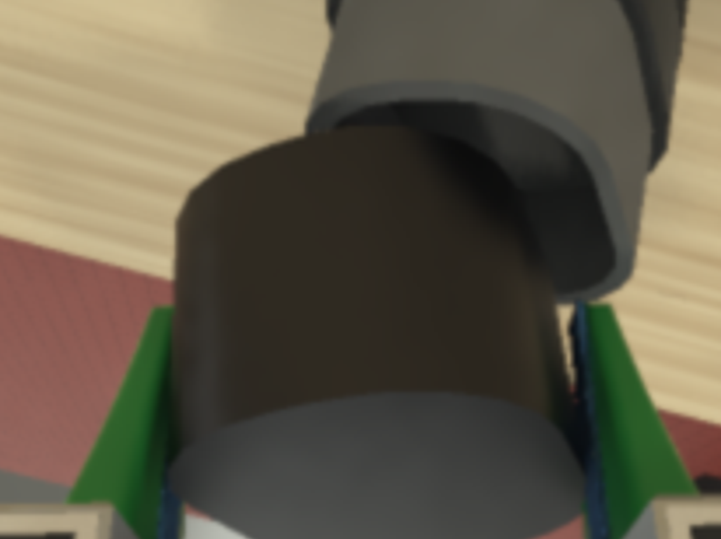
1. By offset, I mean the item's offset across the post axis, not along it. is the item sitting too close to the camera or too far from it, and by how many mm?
too far from the camera, 5.8 mm

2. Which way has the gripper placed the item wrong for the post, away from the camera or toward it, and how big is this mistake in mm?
Away from the camera, 5.8 mm.

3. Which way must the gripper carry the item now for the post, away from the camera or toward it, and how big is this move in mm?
Toward the camera, 5.8 mm.

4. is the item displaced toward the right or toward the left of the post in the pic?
toward the left

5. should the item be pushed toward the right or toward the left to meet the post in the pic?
toward the right

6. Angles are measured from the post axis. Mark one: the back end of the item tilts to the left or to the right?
right

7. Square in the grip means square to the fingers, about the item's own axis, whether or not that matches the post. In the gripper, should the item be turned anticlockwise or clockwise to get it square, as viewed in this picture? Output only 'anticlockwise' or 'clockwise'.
clockwise

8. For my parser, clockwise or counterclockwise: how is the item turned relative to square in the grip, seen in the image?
counterclockwise

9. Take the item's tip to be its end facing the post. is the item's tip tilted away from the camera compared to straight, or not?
yes

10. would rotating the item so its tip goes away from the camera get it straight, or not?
no
